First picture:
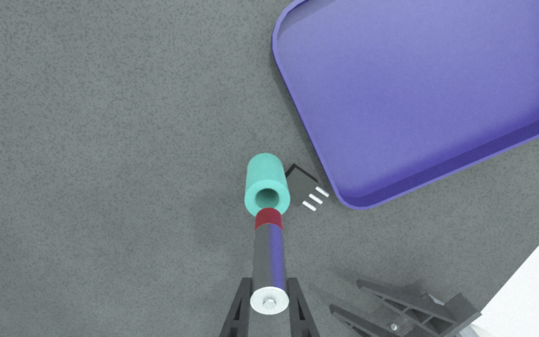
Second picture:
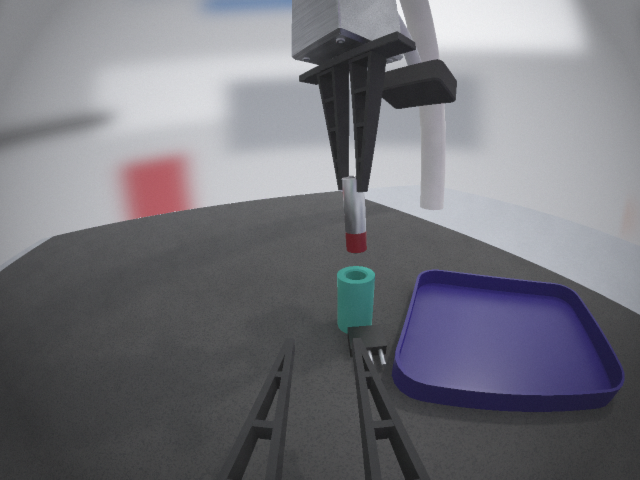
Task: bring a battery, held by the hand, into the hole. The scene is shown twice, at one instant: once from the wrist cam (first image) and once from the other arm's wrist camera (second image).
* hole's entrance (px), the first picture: [267, 200]
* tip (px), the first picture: [268, 218]
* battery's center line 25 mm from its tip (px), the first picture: [269, 251]
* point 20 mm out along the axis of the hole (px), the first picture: [268, 219]
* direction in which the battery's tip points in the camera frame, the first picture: [-0.01, -0.43, 0.90]
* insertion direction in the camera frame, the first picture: [-0.04, -0.40, 0.92]
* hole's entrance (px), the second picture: [356, 274]
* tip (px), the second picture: [356, 249]
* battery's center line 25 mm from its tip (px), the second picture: [354, 214]
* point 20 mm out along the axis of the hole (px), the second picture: [356, 248]
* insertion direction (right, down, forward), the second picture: [0.04, 0.95, 0.32]
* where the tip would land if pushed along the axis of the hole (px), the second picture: [356, 274]
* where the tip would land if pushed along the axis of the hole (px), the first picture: [267, 199]

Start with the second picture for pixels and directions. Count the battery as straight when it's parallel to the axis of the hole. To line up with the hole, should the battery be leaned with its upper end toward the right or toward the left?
Its upper end should be leaned toward the right.

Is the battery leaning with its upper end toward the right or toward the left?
Its upper end is leaning toward the left.

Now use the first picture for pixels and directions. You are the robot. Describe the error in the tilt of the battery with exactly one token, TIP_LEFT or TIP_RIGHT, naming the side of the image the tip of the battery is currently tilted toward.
TIP_RIGHT

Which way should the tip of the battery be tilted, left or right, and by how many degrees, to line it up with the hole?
Left, 2 degrees
